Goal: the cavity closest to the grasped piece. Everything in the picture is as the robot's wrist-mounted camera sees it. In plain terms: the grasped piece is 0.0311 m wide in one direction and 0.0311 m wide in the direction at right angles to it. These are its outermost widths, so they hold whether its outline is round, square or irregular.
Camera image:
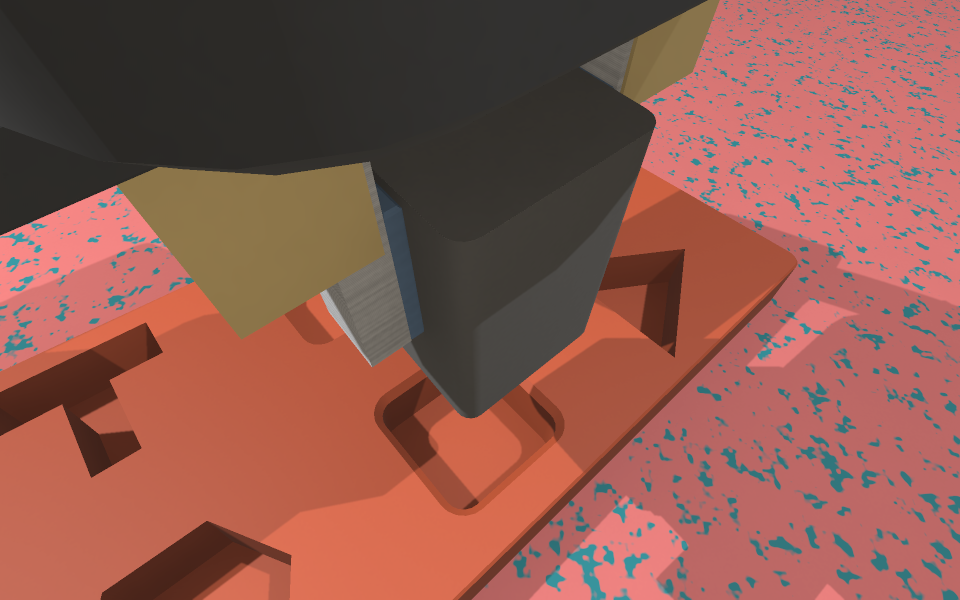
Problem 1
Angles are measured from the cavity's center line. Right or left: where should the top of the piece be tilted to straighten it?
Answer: right
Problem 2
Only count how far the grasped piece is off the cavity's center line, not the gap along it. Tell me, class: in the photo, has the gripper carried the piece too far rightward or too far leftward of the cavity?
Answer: It has carried it too far rightward.
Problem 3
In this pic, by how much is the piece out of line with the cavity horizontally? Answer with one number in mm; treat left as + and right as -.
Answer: -1.0 mm
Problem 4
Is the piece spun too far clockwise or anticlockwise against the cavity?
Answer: clockwise
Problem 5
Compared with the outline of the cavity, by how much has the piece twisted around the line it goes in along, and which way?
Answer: Clockwise, 2°.
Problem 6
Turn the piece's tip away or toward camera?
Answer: toward
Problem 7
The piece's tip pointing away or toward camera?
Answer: away
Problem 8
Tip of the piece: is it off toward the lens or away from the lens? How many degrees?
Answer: Away from the lens, 6°
